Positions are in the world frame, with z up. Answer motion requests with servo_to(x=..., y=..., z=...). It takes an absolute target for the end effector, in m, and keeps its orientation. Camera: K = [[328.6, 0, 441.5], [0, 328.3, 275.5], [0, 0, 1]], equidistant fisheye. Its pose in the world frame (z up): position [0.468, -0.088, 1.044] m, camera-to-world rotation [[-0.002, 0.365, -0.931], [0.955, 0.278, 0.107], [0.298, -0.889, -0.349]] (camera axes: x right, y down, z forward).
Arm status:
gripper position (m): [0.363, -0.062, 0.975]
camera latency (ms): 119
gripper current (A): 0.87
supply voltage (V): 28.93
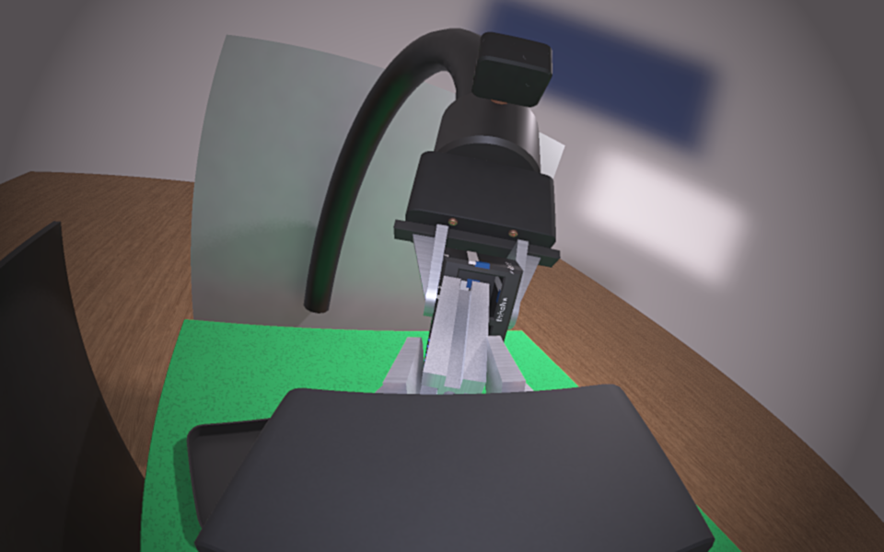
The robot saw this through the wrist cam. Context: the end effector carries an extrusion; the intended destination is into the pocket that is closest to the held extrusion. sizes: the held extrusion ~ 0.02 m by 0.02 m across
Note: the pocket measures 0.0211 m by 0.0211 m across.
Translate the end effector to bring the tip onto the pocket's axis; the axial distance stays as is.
servo_to(x=0.363, y=-0.055, z=0.976)

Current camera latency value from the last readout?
119 ms

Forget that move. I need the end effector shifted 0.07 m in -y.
servo_to(x=0.363, y=-0.132, z=0.975)
